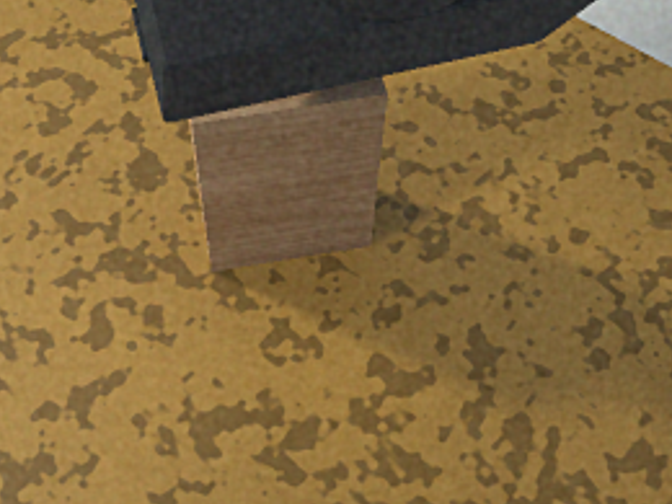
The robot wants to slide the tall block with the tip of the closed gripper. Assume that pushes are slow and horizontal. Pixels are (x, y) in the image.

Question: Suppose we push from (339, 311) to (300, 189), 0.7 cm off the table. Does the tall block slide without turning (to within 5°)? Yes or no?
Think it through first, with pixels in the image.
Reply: In the image, it goes mostly up.
The center of mass is at (282, 155). Projected to the push's height, it's at (283, 214).
The push's line passes right of the center of mass.
Pushing up, right of the center of mass, turns it counterclockwise.
Answer: No
